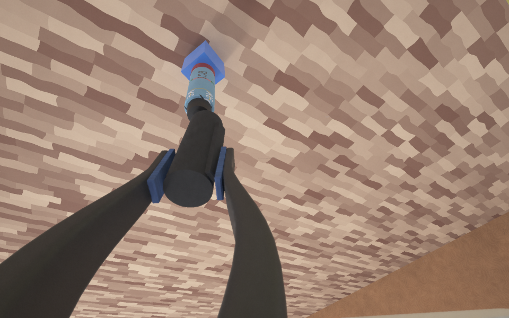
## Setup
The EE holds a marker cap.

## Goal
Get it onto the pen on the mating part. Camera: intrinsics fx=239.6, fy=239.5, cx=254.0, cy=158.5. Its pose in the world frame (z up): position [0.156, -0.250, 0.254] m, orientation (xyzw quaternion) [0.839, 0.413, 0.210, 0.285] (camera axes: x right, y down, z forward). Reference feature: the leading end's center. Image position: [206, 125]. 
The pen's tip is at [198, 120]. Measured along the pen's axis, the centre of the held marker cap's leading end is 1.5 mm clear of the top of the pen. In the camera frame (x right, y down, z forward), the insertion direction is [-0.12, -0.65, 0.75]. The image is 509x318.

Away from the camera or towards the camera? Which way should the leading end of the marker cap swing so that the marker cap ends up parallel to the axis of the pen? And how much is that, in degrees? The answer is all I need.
7° towards

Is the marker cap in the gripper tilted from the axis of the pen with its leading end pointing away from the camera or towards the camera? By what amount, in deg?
7° away

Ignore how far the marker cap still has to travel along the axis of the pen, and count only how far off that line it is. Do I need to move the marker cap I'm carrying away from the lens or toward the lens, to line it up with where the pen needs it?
I need to move it toward the lens.

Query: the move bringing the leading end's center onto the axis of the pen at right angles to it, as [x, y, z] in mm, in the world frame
[-4.4, -2.2, 0.0]

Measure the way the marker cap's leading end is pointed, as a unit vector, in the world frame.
[0.15, -0.02, -0.99]

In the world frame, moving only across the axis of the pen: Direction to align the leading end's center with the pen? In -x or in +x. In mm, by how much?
4 mm -x

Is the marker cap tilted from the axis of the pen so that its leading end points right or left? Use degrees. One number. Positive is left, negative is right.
-6

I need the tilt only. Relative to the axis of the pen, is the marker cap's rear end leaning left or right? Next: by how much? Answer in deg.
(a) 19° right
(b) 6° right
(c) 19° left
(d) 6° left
d
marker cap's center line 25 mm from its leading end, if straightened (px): [204, 154]
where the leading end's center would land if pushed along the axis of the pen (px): [206, 123]
